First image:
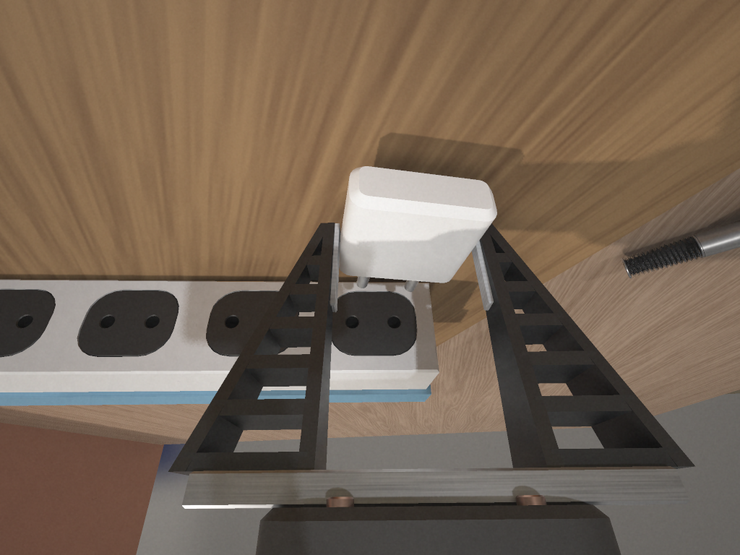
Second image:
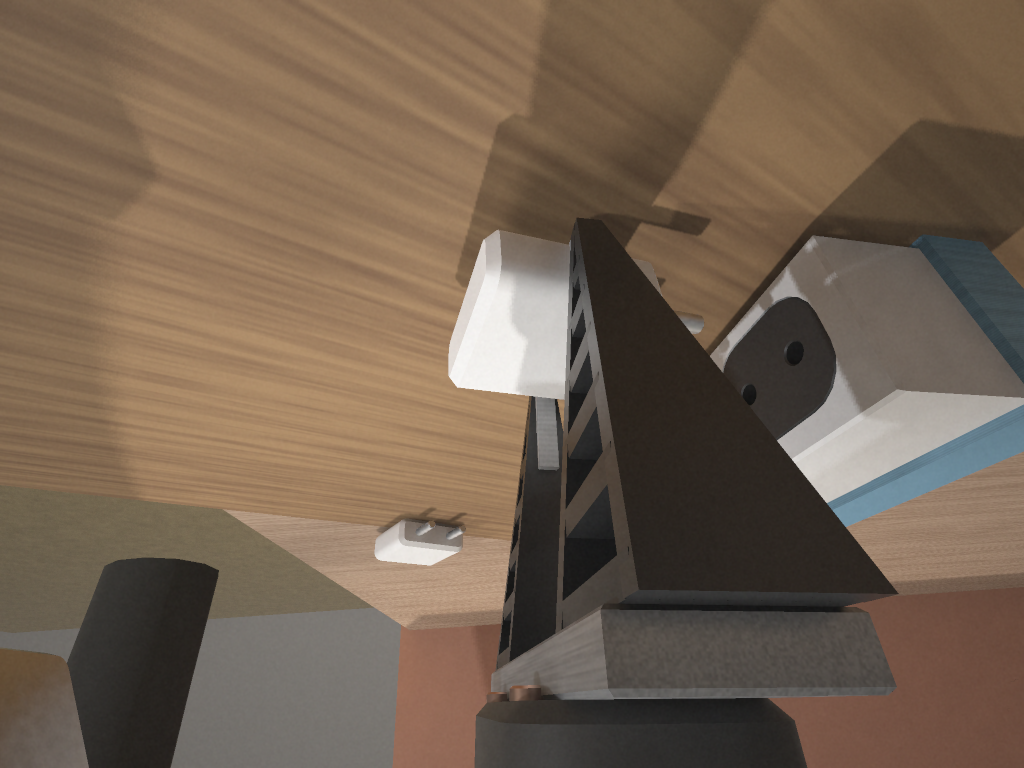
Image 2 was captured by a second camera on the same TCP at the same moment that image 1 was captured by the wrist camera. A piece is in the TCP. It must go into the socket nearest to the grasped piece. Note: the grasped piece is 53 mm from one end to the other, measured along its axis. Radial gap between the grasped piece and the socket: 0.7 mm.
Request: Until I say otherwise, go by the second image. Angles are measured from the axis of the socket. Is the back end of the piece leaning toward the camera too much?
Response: Yes
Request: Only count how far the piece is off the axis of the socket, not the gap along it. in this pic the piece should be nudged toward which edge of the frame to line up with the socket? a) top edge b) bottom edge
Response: b
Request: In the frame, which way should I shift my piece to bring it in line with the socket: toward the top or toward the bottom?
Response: bottom
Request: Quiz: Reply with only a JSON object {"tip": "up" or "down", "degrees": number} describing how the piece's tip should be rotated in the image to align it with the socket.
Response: {"tip": "up", "degrees": 4}
